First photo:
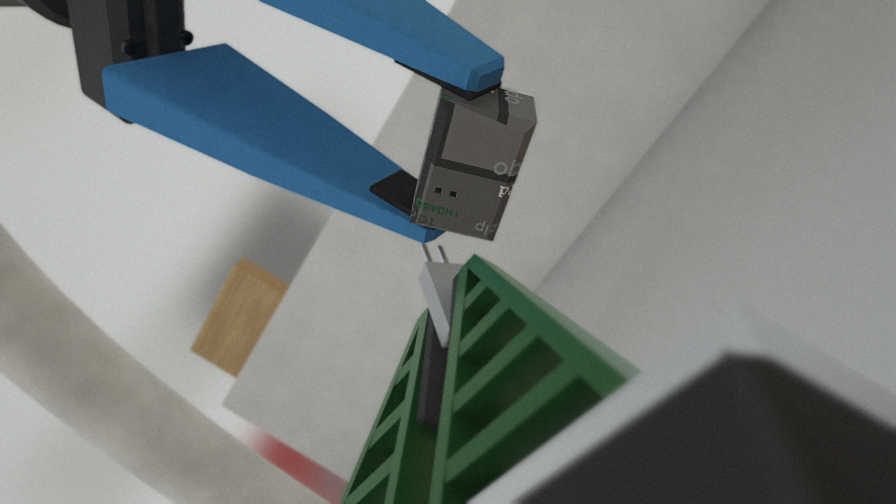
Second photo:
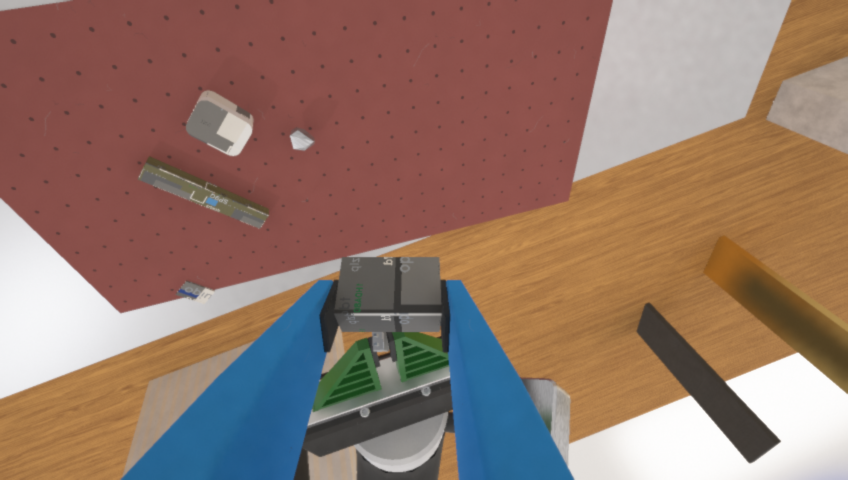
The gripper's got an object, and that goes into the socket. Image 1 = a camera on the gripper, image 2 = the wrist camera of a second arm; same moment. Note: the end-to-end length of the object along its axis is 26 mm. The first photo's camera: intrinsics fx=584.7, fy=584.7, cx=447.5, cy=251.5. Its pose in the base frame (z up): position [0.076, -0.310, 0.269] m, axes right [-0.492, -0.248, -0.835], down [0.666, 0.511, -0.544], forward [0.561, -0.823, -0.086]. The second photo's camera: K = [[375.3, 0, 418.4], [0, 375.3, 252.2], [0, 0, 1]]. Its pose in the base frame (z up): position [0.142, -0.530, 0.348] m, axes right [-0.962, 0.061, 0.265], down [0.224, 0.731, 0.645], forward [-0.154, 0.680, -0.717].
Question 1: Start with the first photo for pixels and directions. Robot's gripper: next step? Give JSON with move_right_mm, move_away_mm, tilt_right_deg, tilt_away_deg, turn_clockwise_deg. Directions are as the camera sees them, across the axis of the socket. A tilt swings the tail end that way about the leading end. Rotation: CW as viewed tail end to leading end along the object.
{"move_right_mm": 1.9, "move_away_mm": -2.6, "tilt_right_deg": -19, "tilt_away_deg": -1, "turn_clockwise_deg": -5}
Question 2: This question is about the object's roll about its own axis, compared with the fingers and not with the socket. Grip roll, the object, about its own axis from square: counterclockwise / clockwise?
Counterclockwise
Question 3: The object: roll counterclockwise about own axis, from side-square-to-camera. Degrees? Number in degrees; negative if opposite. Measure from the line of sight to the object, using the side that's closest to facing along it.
-34
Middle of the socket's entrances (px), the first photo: (446, 192)
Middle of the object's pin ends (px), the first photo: (430, 246)
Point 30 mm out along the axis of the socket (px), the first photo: (436, 280)
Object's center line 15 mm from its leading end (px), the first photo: (450, 296)
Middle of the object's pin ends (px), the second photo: (375, 339)
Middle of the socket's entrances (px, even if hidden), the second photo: (379, 317)
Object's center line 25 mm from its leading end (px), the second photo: (383, 342)
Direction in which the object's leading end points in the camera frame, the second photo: [-0.03, -0.27, -0.96]
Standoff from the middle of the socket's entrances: 17 mm
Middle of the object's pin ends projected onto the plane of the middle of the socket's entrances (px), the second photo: (370, 321)
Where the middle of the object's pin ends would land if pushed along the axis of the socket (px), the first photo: (436, 201)
